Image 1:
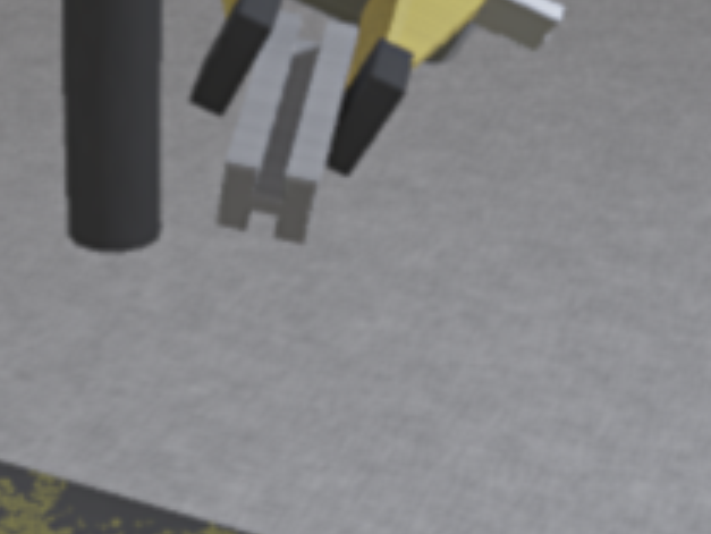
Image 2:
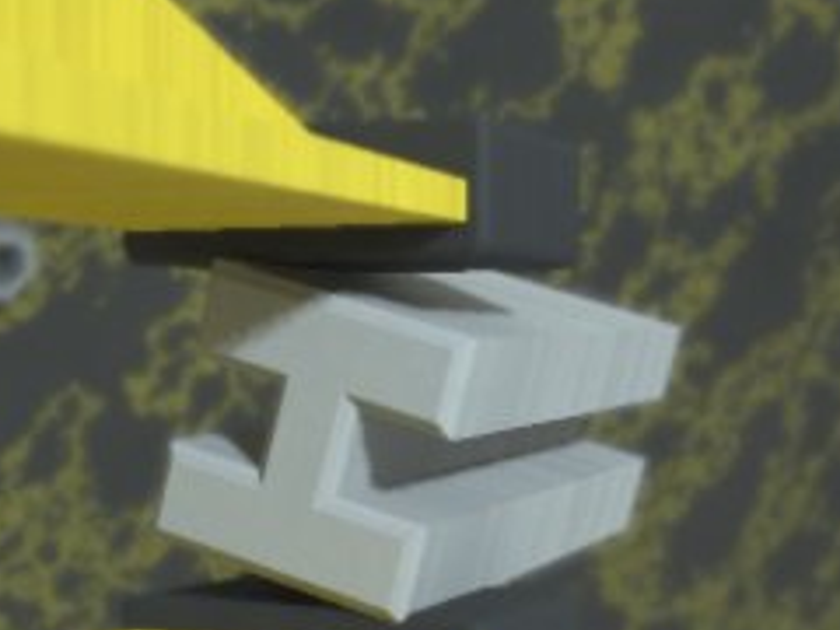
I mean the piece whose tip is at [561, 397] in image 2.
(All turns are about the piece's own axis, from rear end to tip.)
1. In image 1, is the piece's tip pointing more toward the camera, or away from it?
Toward

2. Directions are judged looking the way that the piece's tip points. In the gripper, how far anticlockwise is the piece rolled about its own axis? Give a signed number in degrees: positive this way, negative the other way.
-16

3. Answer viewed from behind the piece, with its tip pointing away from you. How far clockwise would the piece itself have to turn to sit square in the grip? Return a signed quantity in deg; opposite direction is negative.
-16

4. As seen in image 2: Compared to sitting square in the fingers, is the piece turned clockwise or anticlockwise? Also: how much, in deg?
Clockwise, 16°

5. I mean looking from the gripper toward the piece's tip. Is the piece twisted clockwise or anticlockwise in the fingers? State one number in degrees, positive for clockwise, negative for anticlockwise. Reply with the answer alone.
16
